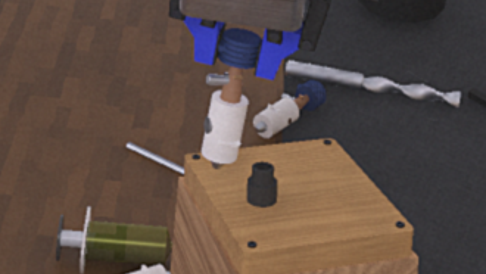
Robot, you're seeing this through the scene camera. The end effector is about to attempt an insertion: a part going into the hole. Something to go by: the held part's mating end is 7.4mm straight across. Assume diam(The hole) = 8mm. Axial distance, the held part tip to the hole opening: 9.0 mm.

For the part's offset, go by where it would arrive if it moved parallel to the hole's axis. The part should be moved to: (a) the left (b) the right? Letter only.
b
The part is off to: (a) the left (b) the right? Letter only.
a
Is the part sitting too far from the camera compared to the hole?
No
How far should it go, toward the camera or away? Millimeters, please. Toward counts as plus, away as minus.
-21.2 mm
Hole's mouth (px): (263, 166)
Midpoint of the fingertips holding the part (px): (236, 63)
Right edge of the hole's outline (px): (271, 166)
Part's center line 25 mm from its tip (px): (225, 120)
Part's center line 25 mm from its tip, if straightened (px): (218, 118)
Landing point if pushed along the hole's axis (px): (216, 184)
